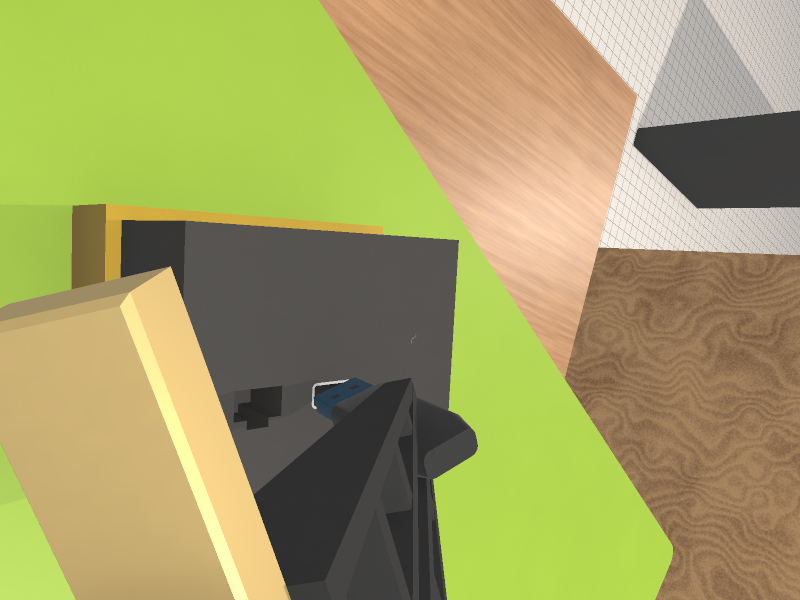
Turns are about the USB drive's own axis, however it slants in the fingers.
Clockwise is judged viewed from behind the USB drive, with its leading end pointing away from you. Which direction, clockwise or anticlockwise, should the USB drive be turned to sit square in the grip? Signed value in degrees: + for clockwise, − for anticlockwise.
-0.7
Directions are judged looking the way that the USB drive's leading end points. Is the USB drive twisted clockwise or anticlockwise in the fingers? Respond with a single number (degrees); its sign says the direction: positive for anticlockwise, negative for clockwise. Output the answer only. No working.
-0.7
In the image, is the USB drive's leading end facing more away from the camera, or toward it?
away
